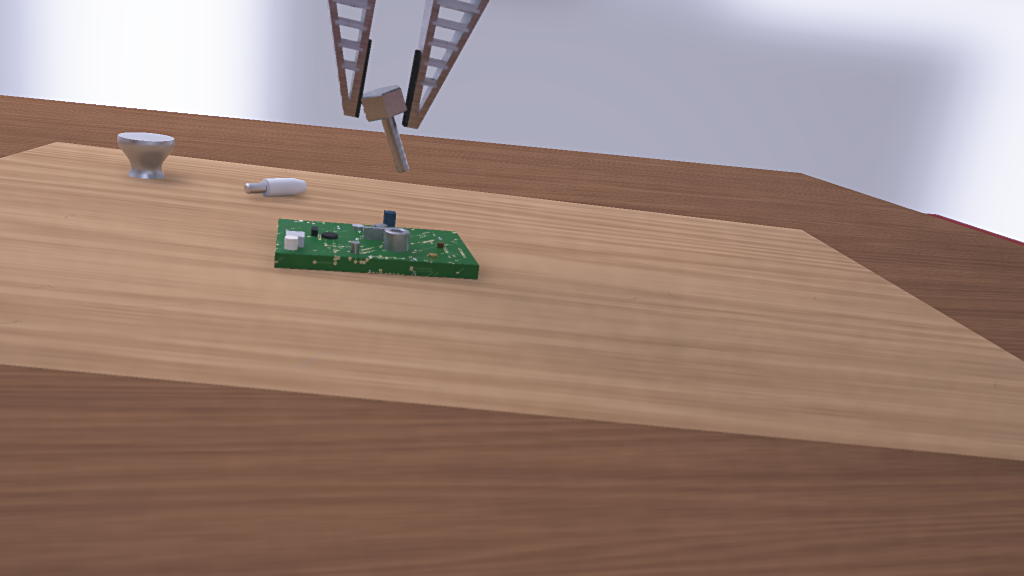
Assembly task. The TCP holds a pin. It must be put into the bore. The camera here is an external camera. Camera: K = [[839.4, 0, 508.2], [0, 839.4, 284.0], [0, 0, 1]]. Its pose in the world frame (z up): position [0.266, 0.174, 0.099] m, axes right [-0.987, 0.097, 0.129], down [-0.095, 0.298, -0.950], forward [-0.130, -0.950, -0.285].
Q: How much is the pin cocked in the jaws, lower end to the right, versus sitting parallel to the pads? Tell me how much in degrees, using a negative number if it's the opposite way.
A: 27
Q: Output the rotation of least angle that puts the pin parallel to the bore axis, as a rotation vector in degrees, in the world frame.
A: [5, -21, 0]
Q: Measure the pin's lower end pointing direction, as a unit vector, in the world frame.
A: [-0.36, -0.08, -0.93]
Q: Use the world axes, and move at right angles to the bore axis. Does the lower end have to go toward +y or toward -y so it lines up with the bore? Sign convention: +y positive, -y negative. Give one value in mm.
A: 0.6
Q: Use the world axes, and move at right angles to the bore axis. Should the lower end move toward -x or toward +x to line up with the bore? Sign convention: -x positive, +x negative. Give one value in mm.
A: 0.0
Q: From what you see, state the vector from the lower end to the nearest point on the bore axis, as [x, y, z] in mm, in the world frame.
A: [0.0, 0.6, 0.0]
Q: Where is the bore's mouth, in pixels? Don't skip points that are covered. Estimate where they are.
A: [397, 230]
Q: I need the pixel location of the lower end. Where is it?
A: [403, 170]
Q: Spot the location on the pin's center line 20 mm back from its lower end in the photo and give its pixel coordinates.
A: [389, 123]
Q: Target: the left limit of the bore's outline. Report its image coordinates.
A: [390, 229]
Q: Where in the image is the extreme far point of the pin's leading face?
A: [402, 169]
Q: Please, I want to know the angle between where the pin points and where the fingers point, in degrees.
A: 27 degrees
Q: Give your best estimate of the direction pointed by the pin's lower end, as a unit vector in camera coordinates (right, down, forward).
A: [0.23, 0.89, 0.39]
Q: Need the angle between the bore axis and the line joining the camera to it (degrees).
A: 76 degrees
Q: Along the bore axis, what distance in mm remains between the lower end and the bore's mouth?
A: 25.1 mm
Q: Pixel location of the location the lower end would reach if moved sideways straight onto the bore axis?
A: [402, 170]
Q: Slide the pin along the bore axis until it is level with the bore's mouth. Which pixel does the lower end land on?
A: [397, 229]
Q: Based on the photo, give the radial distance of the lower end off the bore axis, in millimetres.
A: 0.6 mm
